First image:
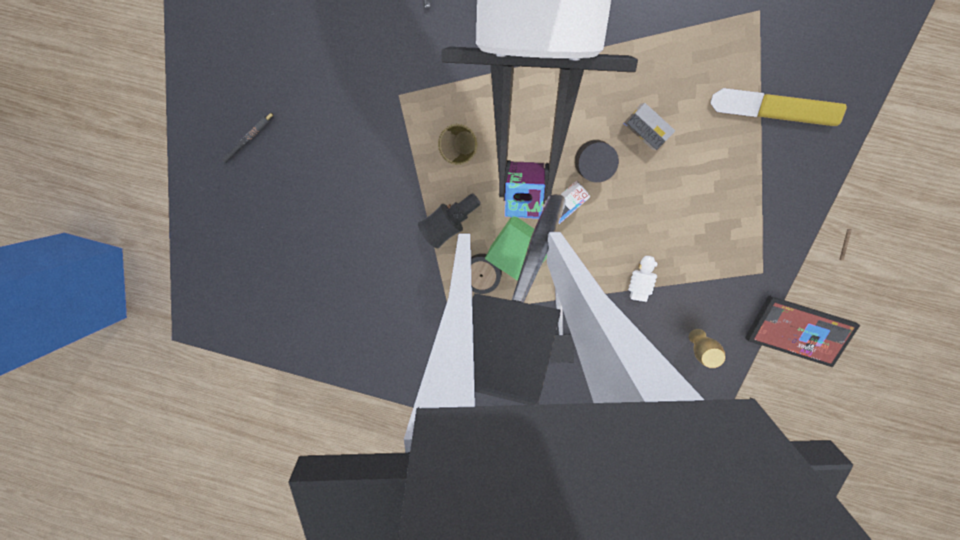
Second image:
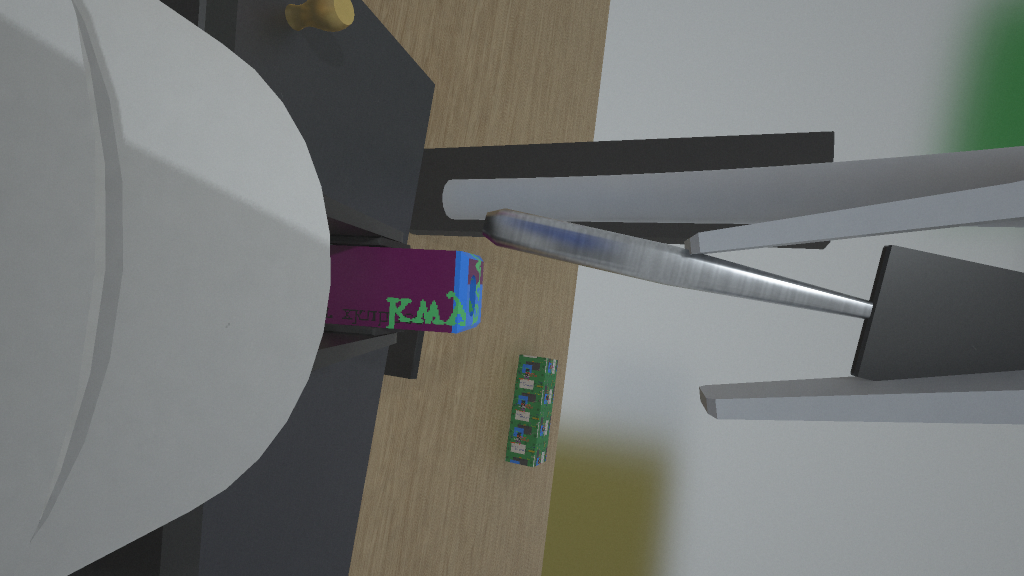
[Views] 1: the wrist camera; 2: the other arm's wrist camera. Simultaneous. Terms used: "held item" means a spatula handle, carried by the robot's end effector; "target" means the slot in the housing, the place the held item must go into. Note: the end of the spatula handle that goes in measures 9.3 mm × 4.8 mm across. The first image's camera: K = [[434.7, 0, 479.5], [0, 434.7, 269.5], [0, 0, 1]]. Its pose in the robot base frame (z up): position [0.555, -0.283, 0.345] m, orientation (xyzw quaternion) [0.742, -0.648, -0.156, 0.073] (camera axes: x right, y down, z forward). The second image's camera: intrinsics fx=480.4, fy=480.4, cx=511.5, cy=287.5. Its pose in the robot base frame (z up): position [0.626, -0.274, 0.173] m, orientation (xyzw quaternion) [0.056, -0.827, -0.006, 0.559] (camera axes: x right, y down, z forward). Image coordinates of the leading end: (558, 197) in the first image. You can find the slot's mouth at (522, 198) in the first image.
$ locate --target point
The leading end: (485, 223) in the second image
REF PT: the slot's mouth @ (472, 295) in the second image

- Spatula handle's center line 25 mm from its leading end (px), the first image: (549, 219)
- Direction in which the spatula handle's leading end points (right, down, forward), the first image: [0.30, -0.54, 0.79]
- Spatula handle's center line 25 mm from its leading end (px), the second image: (586, 246)
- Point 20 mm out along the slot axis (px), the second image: (552, 300)
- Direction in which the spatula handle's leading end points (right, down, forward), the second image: [-0.97, -0.23, 0.10]
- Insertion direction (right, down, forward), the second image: [-0.98, -0.06, 0.17]
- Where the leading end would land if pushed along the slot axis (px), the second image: (473, 223)
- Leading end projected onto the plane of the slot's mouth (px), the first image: (557, 194)

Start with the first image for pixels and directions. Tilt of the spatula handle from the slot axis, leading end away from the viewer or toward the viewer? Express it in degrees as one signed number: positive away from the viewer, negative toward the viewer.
-3.2

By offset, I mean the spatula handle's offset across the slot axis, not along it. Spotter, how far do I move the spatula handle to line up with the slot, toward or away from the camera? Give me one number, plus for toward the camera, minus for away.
-2 mm

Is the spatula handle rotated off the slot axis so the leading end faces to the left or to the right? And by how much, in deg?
10.3° right

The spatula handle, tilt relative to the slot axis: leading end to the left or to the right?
Right
